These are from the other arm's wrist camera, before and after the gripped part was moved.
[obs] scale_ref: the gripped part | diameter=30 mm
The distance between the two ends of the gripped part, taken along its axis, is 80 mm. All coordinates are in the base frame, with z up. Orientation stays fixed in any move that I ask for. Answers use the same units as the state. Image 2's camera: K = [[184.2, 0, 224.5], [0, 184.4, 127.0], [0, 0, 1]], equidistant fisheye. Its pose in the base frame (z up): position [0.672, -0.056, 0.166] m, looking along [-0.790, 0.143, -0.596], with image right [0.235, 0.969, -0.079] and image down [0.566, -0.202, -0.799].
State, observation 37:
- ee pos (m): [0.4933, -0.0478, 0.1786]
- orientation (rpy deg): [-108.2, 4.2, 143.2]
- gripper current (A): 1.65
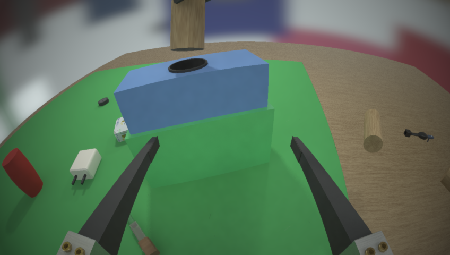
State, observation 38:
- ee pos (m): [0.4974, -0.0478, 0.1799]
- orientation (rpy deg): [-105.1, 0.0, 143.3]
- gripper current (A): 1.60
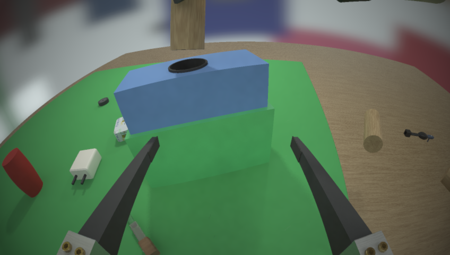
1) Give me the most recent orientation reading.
[-105.1, 0.0, 143.3]
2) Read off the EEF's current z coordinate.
0.1799 m
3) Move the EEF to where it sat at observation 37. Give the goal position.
[0.4933, -0.0478, 0.1786]
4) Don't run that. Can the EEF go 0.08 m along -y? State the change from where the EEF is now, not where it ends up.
[0.0000, -0.0800, 0.0000]
